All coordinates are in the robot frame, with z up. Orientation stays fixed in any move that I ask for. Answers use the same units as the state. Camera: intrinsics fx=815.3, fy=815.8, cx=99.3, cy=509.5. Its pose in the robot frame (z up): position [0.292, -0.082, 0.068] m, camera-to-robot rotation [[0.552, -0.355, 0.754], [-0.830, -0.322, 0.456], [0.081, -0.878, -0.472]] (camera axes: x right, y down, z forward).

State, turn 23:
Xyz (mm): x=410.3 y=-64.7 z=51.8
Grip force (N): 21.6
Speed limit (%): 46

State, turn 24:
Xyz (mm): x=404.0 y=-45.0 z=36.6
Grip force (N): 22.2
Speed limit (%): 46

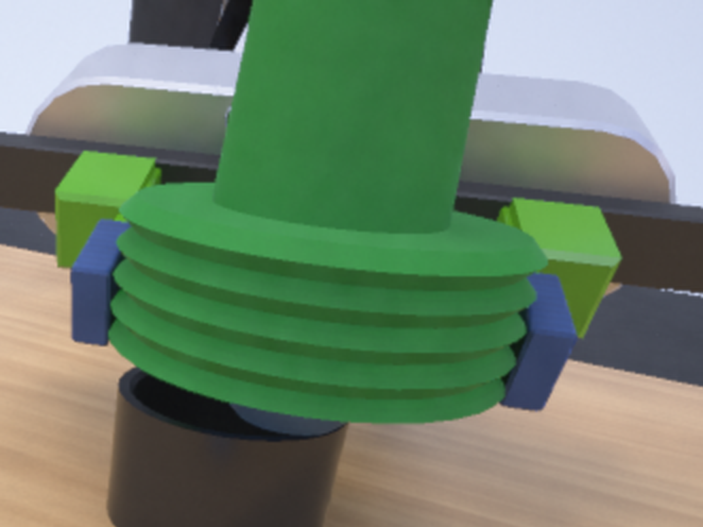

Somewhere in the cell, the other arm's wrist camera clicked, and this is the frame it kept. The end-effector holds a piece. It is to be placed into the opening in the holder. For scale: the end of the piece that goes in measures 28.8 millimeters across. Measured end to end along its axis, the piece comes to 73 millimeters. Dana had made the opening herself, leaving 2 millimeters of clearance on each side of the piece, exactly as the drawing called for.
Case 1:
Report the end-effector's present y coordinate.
-45.0 mm

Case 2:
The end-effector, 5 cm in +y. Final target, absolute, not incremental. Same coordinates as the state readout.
x=404.0 y=5.0 z=36.6

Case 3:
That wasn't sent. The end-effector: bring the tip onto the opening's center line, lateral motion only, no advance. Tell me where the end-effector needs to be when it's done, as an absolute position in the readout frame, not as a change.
x=406.7 y=-34.5 z=36.6
